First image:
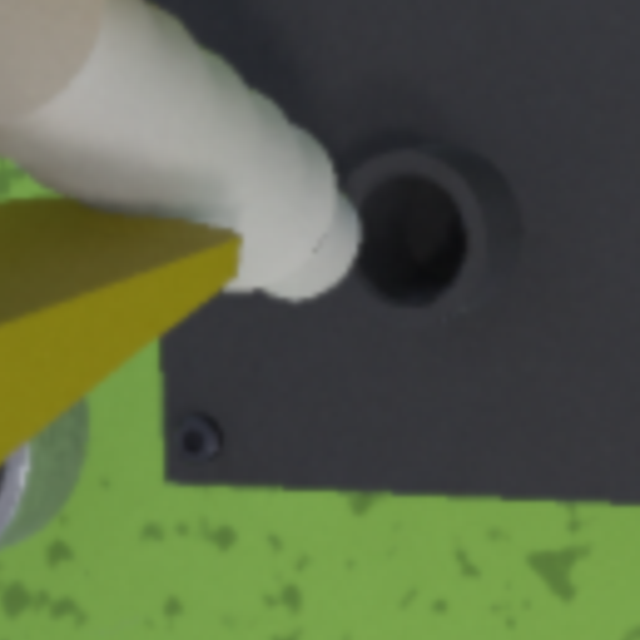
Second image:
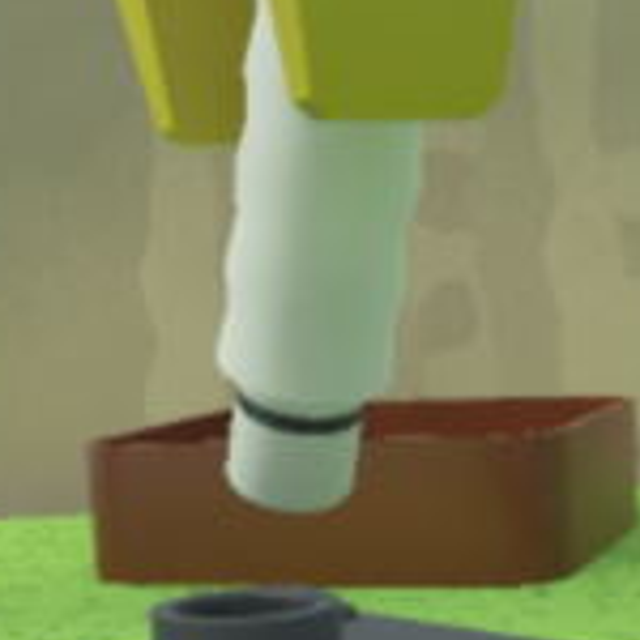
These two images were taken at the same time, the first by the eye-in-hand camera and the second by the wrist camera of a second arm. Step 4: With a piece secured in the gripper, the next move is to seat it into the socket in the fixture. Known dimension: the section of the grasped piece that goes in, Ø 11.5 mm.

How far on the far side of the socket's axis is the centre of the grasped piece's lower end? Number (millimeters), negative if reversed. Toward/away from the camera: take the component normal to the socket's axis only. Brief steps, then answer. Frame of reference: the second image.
The second image: leading end at (289, 482), socket at (245, 604)
The first image: leading end at (304, 241), socket at (405, 239)
Let g be the gap along the axis, d the offset away from the second image's camera, and s the offset to the right in the second image
s ≈ 4.7 mm
In the second image it looks 11.1 mm out along the axis: 0.98 g + 0.17 d = 11.1
In the first image it looks 9.3 mm out along the axis: 0.47 g + 0.7 d + 0.54 s = 9.3
Solving: g = 10.9 mm, d = 2.3 mm
So: 2.3
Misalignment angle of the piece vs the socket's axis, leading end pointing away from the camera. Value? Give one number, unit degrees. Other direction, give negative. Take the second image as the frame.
23
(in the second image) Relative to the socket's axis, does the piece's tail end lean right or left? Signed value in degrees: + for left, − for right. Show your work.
Leading end at (289, 482)
30 mm back along its center line: (327, 177)
If it were straight, that would be at (266, 158)
The difference has a component of 55.4 px right
At about 11.25 px/mm, that's 55.4 / 11.25 = 4.9 mm
Its tail end leans asin(4.9 / 30) = 9° that way, so its leading end points left
So: -9
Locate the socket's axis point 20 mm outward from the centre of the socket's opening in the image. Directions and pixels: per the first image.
(303, 267)
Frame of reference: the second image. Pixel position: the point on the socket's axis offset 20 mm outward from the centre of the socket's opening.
(231, 388)
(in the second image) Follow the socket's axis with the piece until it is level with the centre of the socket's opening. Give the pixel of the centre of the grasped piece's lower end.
(296, 596)
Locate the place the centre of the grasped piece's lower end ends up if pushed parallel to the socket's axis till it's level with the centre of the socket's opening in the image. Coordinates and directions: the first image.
(359, 228)
